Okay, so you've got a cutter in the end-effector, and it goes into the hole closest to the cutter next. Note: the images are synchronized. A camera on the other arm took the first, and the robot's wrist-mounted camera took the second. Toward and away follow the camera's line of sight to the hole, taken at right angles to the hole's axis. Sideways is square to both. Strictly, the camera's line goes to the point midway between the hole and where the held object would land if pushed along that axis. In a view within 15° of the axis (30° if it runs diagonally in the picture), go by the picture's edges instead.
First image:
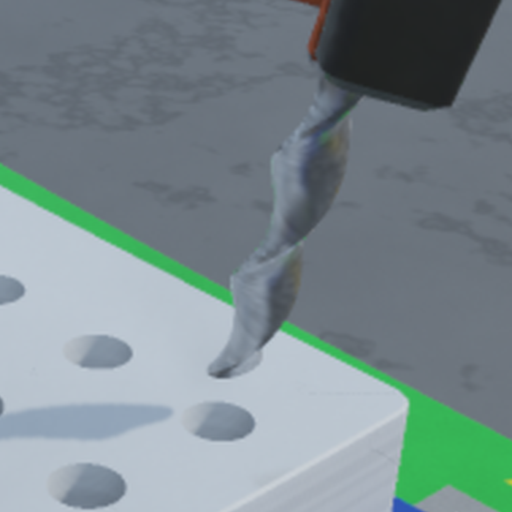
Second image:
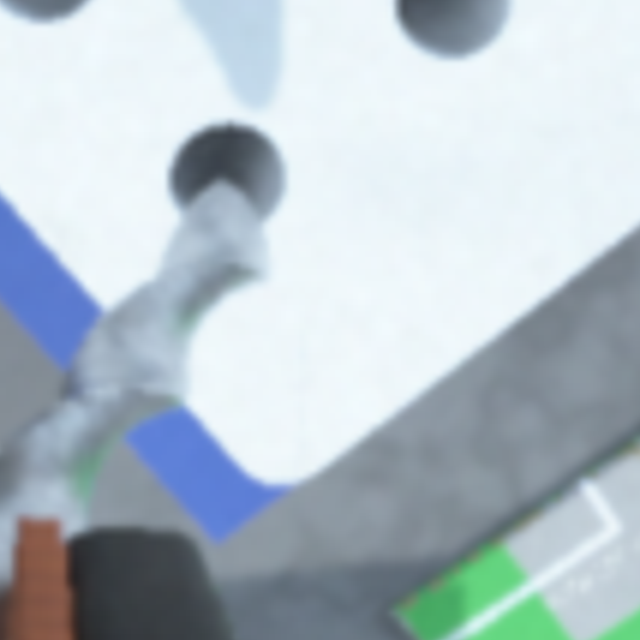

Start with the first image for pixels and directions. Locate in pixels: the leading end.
(234, 363)

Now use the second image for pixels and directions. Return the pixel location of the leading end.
(240, 230)

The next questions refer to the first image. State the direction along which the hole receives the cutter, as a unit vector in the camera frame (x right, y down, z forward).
[-0.06, 0.96, 0.27]

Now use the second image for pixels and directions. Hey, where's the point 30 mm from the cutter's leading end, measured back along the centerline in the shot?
(71, 456)

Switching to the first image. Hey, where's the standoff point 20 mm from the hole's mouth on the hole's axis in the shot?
(234, 246)

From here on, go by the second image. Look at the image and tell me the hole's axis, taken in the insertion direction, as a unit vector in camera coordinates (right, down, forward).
[0.04, -0.39, 0.92]

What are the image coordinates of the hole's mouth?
(227, 179)

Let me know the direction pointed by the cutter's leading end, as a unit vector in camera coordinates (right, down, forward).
[0.42, -0.45, 0.78]

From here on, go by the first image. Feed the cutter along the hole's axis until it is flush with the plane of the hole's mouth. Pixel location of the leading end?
(229, 421)

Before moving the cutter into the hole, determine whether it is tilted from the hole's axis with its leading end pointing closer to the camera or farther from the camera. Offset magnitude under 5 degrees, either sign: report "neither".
Farther

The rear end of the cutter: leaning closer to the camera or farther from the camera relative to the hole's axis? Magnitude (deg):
Closer, 22 degrees

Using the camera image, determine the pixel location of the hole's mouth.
(218, 421)

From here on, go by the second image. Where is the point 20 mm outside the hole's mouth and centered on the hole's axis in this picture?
(270, 283)

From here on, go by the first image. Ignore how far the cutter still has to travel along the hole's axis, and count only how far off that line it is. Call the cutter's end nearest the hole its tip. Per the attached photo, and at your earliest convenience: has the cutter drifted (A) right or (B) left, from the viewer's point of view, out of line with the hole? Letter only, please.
A

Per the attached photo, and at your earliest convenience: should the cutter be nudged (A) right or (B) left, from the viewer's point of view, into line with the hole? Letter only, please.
B

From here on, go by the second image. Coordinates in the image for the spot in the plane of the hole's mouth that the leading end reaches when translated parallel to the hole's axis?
(227, 197)

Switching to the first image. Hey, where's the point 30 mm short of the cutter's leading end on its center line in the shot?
(310, 159)
